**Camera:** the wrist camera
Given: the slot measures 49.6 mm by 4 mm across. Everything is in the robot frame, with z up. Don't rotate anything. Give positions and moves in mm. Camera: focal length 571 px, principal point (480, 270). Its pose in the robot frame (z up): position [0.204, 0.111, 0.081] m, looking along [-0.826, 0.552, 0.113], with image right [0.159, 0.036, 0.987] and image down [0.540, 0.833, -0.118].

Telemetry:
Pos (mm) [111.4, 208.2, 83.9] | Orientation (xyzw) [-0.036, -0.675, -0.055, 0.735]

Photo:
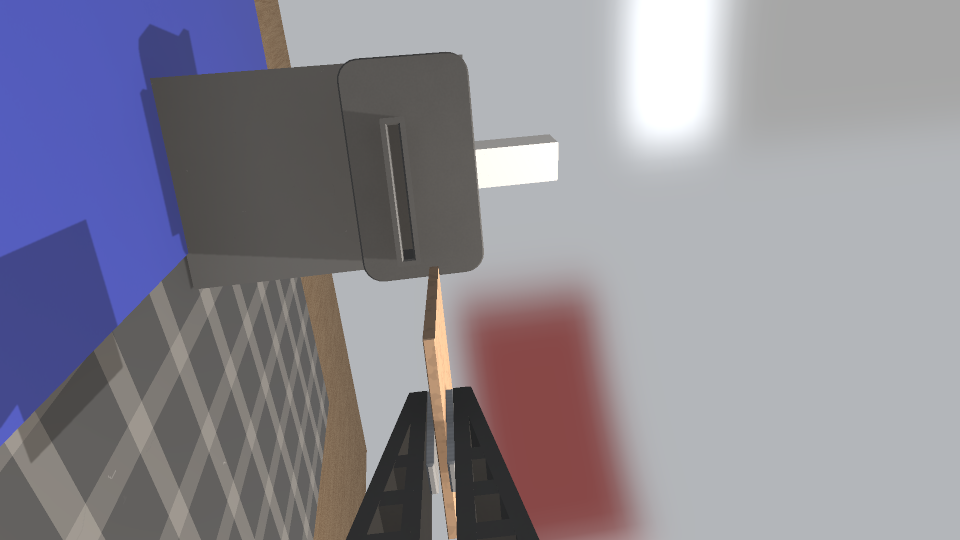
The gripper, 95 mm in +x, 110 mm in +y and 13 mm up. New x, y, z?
[206.4, 318.2, 96.9]
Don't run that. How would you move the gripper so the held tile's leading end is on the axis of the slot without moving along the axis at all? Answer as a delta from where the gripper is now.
[-12.3, -35.5, -7.2]
